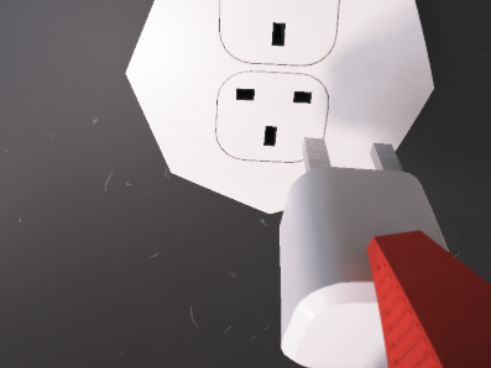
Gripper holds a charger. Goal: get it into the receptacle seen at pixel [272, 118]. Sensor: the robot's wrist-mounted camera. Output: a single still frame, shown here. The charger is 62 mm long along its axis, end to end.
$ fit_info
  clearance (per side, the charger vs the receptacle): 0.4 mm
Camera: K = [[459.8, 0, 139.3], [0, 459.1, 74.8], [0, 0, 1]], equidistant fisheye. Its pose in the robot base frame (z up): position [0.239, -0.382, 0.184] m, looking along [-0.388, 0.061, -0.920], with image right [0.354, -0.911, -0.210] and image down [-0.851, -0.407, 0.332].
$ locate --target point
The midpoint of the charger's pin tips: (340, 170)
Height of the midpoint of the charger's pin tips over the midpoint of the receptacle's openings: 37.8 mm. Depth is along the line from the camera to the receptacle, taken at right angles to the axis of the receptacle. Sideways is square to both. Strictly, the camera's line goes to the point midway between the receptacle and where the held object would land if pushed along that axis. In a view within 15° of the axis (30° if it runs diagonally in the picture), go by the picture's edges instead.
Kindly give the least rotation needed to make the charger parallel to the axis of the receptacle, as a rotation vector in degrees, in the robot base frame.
[-2, 5, 0]
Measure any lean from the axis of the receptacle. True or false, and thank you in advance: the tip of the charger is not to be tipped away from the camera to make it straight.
False
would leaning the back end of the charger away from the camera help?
no
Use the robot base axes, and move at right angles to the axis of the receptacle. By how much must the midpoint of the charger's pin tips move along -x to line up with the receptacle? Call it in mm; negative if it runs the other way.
+8.3
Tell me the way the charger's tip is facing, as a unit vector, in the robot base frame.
[0.09, 0.04, -1.00]
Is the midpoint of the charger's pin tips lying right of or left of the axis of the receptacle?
right
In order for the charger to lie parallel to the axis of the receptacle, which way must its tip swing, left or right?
left
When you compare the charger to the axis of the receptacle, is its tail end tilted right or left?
left
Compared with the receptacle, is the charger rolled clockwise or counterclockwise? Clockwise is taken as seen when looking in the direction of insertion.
clockwise
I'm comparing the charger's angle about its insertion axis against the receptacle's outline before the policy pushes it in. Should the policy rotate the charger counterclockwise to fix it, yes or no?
Yes.
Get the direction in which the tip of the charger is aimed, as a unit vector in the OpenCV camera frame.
[0.21, -0.42, 0.88]
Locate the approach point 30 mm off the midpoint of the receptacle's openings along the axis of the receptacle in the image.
(276, 157)
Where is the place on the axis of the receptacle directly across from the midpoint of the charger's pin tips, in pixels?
(277, 169)
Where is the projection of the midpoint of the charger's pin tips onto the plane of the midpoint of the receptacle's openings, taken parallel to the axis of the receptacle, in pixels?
(323, 120)
